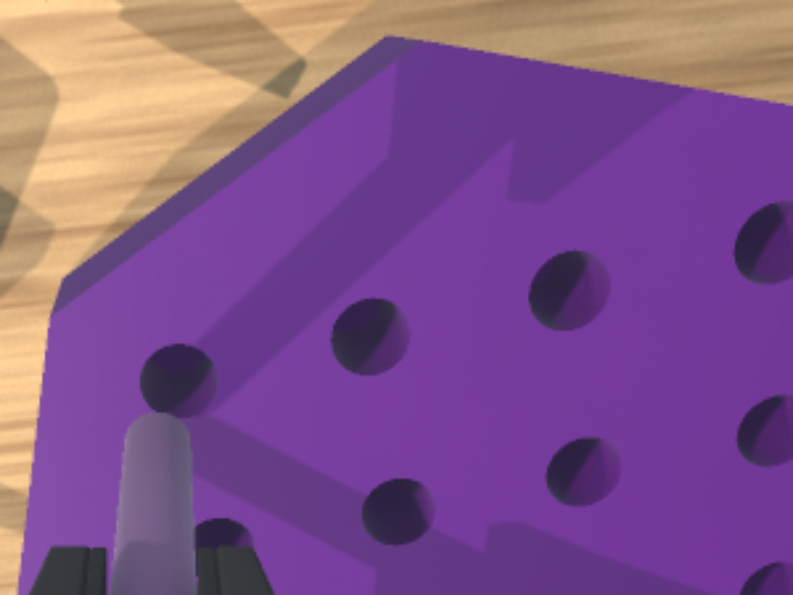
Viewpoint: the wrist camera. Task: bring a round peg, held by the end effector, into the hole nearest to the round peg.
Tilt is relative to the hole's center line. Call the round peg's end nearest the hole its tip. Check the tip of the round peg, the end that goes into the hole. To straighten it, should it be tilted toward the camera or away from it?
Away from it
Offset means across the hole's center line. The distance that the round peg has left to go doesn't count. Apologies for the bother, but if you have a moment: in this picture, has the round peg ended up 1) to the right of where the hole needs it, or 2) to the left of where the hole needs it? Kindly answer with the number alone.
2
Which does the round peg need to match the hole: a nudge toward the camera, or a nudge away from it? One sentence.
It needs a nudge toward the camera.
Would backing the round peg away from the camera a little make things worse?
Yes
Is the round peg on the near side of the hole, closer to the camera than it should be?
No
